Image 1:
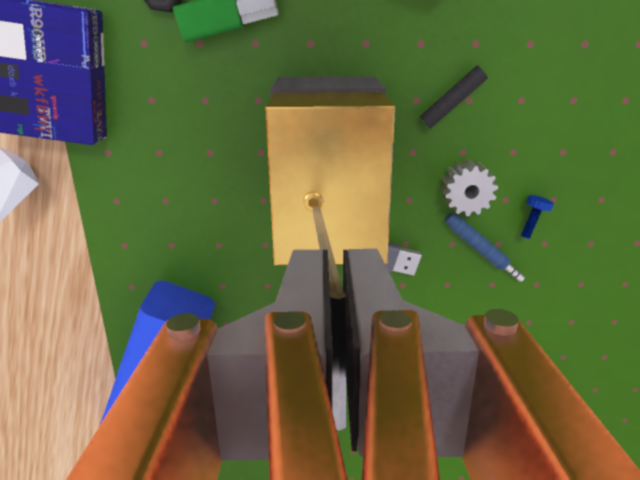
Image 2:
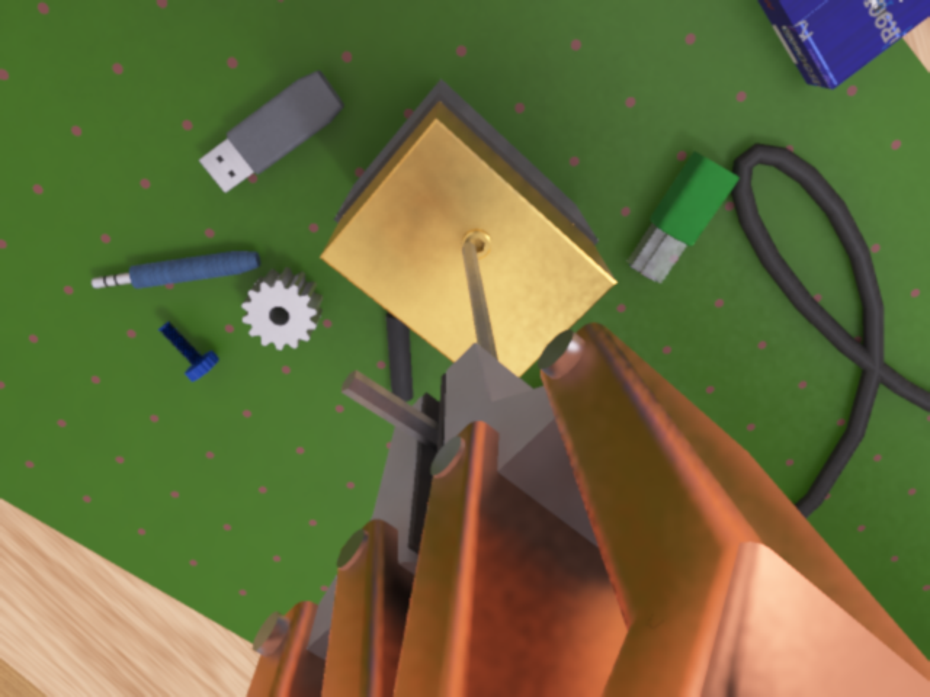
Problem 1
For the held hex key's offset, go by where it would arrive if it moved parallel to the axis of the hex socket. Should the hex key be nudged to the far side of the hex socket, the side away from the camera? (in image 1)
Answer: No

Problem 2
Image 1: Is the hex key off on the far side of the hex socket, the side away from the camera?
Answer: Yes

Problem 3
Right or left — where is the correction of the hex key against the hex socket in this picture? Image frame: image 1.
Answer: Left

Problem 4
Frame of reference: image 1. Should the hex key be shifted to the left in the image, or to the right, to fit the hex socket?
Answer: It should be shifted to the left.

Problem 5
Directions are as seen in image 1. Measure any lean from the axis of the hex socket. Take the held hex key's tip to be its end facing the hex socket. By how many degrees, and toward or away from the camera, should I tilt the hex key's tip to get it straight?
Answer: 7 degrees, toward the camera.

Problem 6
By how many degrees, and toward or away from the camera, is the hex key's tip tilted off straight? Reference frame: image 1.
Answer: 7 degrees, away from the camera.

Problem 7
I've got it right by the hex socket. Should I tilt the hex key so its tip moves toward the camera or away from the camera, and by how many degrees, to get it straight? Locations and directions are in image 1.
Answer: Tip toward the camera, 7°

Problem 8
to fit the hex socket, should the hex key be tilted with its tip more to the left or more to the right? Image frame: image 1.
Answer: right
